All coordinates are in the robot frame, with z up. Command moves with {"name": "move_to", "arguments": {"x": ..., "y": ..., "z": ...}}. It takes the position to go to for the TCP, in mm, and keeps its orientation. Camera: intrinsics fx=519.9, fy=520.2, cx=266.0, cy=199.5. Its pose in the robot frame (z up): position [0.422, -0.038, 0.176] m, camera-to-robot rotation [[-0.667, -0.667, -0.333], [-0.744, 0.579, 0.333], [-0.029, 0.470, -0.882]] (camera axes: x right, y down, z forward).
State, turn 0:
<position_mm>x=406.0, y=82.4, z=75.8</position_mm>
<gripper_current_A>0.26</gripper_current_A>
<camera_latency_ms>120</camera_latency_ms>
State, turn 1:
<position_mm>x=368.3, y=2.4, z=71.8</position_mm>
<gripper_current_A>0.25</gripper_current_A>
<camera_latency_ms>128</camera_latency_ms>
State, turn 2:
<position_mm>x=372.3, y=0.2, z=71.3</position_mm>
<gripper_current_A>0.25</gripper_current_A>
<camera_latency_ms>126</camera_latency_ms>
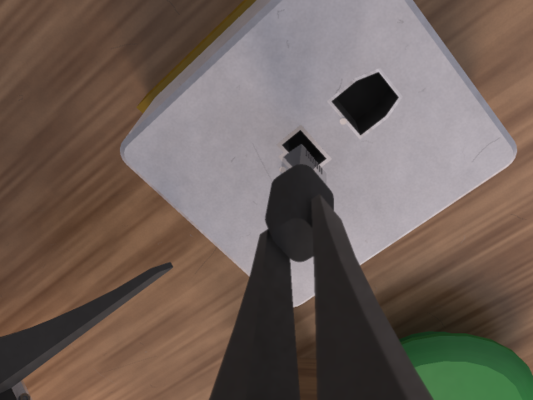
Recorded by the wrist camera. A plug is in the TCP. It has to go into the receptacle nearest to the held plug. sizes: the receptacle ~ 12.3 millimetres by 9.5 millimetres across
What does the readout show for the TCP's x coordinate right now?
372.3
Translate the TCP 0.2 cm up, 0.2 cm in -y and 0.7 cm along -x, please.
{"name": "move_to", "arguments": {"x": 365.3, "y": -1.8, "z": 73.3}}
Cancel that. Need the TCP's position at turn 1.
x=368.3, y=2.4, z=71.8
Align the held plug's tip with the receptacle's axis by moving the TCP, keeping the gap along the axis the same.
{"name": "move_to", "arguments": {"x": 371.5, "y": 0.6, "z": 71.3}}
